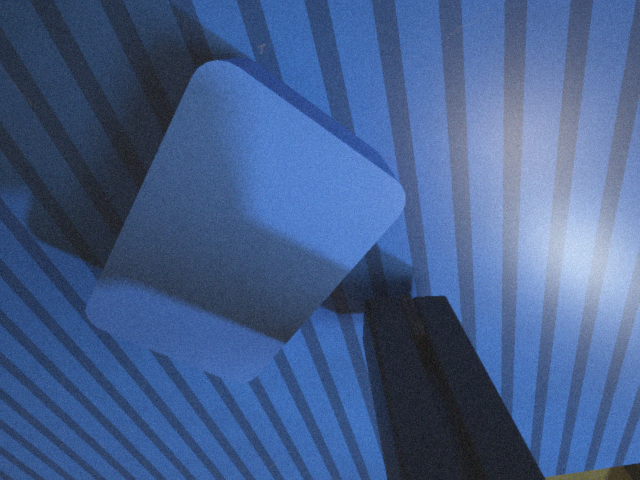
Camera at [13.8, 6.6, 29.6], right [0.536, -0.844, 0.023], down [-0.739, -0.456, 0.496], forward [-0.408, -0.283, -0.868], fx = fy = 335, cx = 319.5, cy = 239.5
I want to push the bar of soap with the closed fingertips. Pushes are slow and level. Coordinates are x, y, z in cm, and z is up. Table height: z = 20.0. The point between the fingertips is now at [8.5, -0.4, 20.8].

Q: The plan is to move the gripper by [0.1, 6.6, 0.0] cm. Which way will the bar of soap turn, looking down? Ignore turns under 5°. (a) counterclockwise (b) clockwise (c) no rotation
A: c
